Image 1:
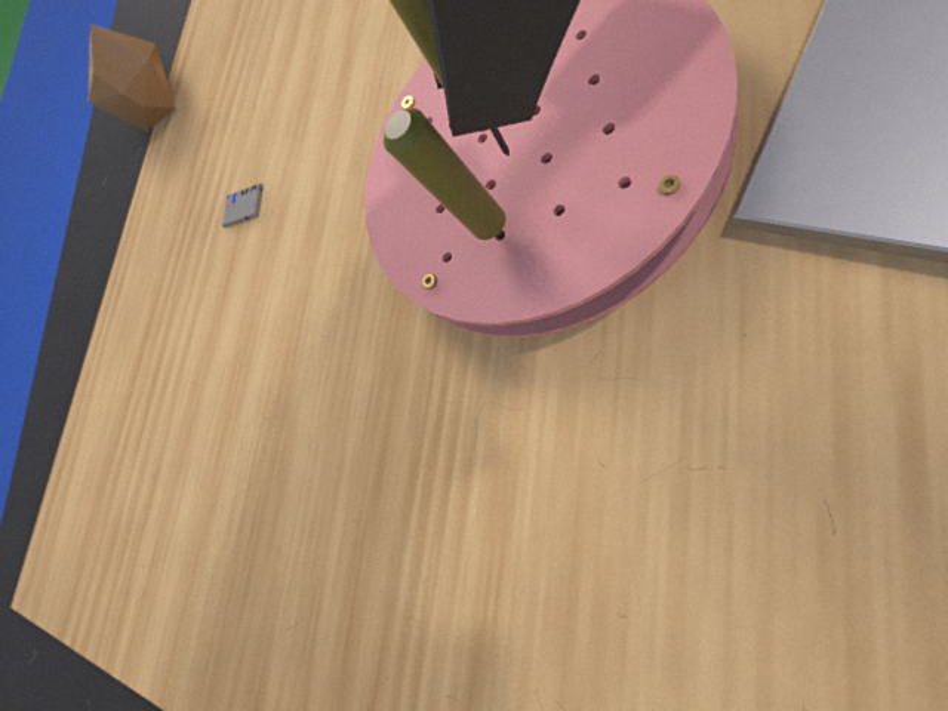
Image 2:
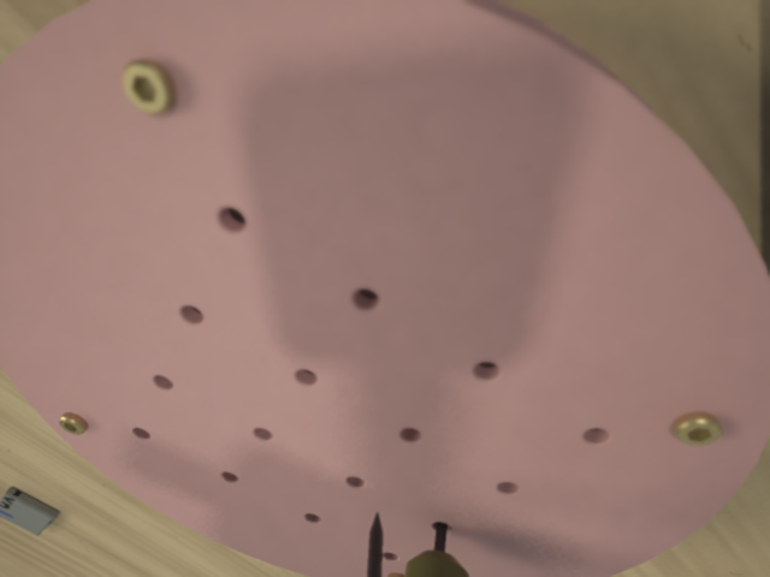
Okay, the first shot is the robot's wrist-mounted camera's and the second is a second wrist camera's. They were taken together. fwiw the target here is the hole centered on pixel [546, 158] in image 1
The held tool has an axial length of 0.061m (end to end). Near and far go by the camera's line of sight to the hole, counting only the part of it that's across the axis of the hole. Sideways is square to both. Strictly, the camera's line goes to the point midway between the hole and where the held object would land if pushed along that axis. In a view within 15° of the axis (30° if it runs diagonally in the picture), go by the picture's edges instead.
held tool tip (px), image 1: [508, 156]
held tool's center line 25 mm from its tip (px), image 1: [476, 96]
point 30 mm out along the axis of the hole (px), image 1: [501, 80]
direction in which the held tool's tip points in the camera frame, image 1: [0.37, 0.15, 0.92]
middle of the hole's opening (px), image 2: [411, 435]
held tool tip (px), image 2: [377, 512]
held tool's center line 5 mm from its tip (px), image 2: [375, 549]
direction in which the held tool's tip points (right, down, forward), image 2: [0.04, -0.57, 0.82]
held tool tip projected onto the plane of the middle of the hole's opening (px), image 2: [388, 461]
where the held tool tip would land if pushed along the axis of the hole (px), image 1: [520, 173]
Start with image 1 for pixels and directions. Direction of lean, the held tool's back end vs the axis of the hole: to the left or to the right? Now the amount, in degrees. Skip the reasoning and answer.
4 degrees right
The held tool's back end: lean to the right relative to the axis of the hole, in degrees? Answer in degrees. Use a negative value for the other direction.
+4
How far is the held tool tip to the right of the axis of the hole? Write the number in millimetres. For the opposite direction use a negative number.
-8.1
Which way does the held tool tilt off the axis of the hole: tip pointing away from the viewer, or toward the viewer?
away
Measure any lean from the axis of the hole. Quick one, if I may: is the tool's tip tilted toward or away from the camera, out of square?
Away
